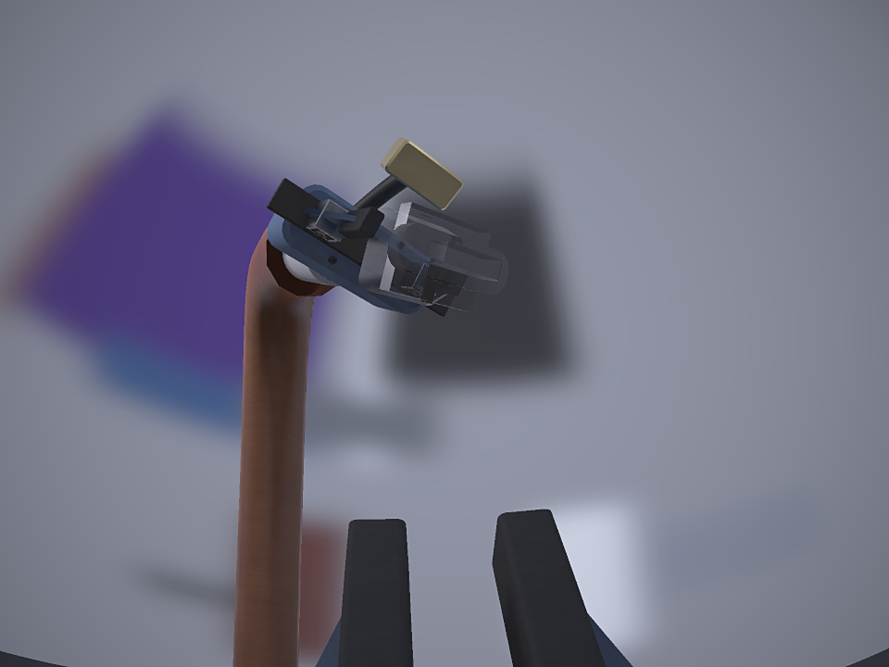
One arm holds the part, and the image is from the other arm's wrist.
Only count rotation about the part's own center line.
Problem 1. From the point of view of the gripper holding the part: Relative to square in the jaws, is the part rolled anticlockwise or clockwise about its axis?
clockwise

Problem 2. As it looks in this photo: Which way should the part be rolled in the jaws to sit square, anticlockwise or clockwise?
clockwise
